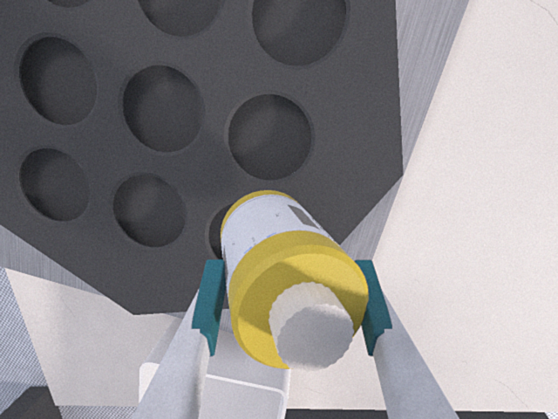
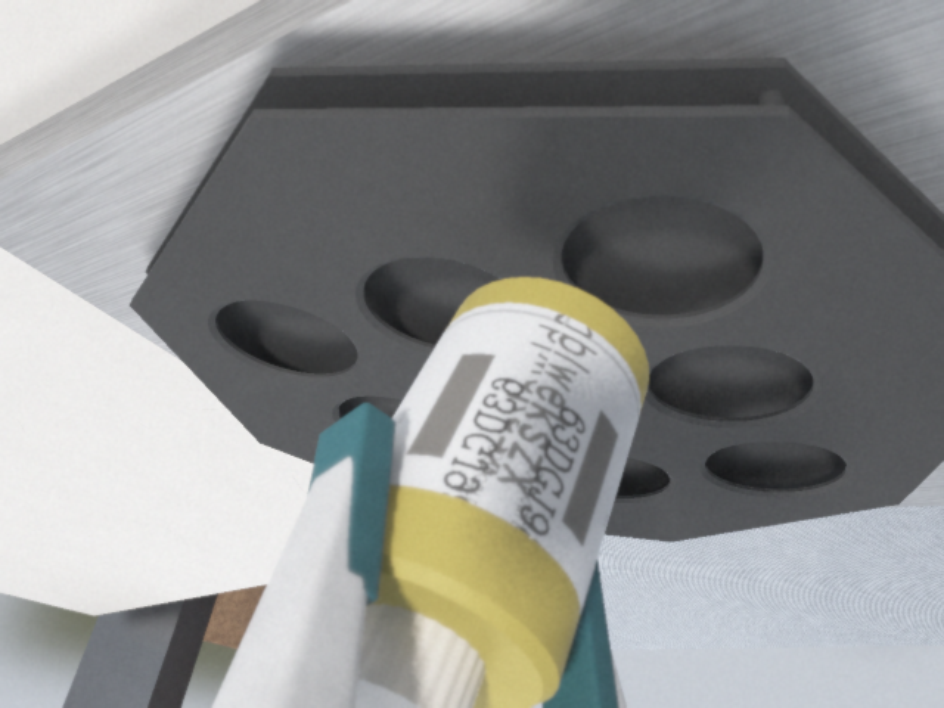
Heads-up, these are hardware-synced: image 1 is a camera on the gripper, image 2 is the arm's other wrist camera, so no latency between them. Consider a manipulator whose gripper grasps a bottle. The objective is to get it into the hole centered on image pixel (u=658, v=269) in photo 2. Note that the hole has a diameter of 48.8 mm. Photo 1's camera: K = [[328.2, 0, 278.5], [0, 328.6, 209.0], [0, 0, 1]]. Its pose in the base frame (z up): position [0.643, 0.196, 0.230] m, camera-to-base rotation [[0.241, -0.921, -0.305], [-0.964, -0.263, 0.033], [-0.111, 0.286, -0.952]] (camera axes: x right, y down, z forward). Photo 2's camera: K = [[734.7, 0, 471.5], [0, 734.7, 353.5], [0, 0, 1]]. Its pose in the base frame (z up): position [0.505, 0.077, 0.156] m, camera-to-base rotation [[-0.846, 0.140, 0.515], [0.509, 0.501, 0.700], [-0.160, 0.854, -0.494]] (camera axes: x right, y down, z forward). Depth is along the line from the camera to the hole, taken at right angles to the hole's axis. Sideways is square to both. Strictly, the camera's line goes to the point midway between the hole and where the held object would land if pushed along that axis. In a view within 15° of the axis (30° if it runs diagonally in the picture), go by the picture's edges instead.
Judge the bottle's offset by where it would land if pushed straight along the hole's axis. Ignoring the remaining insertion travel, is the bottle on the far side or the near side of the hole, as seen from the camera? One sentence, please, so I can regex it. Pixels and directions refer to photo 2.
It is on the near side.
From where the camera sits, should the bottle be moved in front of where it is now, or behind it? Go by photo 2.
behind
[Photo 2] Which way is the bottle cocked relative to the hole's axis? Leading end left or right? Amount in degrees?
Right, 11°
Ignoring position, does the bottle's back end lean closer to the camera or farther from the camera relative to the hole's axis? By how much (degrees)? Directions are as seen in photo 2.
Closer, 15°
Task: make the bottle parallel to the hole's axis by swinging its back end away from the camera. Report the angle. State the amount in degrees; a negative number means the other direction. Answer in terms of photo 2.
15
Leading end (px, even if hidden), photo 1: [265, 232]
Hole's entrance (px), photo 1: [245, 239]
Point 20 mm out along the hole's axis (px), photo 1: [237, 253]
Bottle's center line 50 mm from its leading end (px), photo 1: [287, 278]
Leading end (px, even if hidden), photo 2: [549, 354]
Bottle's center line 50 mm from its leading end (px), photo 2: [470, 531]
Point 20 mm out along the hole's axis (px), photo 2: [655, 337]
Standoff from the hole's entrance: 29 mm
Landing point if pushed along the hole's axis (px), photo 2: [561, 255]
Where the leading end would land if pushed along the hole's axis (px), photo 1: [272, 215]
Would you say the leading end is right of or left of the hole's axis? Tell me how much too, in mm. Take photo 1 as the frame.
Right, 8 mm
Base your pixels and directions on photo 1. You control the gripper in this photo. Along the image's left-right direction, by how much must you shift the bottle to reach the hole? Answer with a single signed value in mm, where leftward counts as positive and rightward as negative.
+8 mm
